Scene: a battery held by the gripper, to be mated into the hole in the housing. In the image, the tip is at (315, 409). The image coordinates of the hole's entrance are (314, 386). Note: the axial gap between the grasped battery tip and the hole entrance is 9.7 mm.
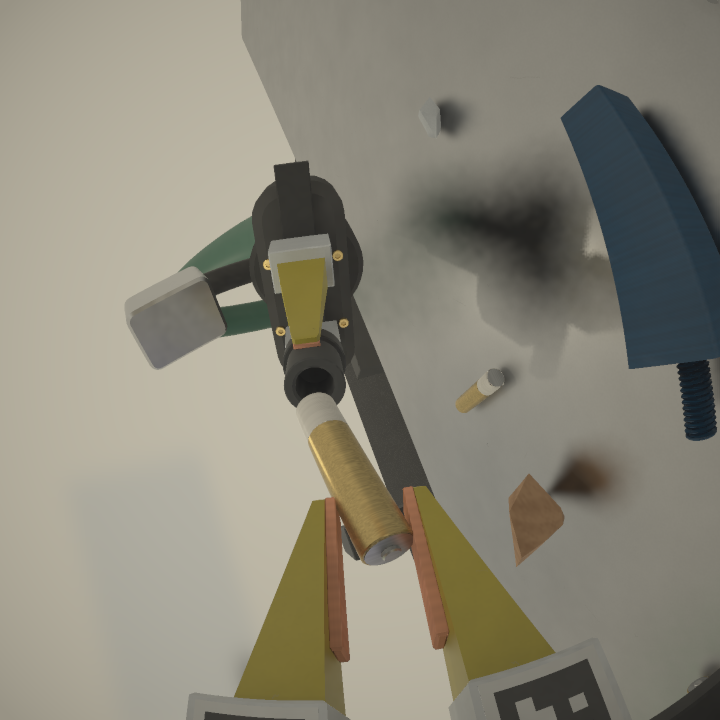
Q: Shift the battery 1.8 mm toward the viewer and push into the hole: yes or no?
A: No. Tilt the battery's tail end 15° to the left and 9° toward the viewer, pivoting on its tip. Then make that move, and push it straight in.
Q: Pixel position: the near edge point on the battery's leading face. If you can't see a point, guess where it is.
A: (315, 392)
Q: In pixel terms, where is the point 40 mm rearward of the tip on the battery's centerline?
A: (380, 533)
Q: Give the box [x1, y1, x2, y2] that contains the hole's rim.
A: [295, 368, 334, 404]
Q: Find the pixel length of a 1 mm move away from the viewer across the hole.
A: 3.3
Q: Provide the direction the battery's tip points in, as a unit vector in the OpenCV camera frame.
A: [-0.38, -0.46, 0.80]
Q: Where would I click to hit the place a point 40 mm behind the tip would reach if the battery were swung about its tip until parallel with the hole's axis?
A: (320, 522)
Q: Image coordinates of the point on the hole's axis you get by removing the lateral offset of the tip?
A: (315, 402)
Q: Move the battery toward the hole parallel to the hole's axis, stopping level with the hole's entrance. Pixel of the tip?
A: (314, 392)
